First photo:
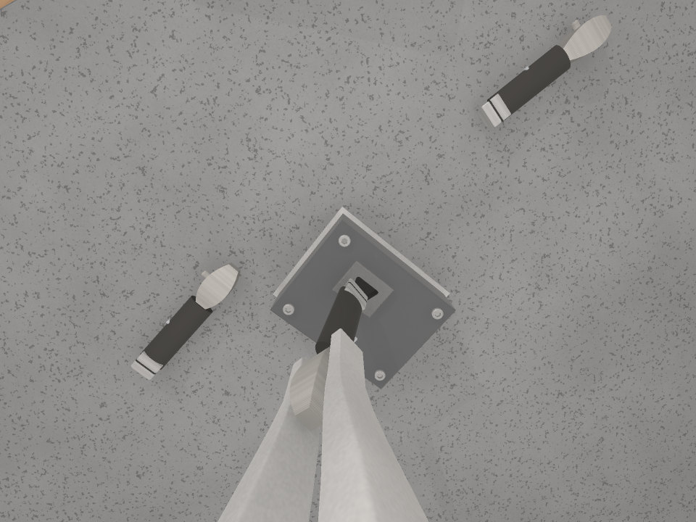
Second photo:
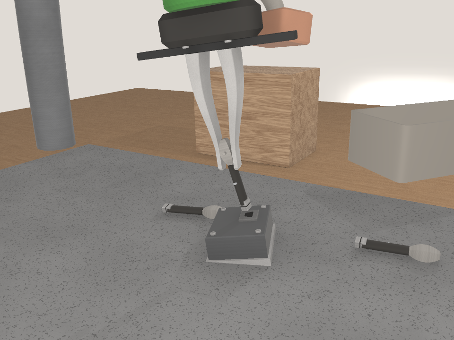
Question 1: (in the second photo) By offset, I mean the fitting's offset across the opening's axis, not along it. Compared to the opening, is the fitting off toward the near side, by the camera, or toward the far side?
Toward the far side, 3.6 mm.
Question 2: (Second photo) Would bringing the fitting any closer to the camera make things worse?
No
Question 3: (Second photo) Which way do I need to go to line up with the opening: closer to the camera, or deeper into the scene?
Closer to the camera.
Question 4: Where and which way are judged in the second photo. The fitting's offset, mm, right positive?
-1.3 mm
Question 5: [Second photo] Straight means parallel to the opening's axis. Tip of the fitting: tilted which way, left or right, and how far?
9.9° to the right
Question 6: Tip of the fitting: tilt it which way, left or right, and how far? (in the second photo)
9.9° to the left
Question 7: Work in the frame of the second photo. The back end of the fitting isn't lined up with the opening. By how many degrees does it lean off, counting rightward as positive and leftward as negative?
-9.9°
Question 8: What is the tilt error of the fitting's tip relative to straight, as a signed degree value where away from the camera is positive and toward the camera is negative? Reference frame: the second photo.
-5.4°
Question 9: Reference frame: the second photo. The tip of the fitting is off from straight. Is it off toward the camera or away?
toward
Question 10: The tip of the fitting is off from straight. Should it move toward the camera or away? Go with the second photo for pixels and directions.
away
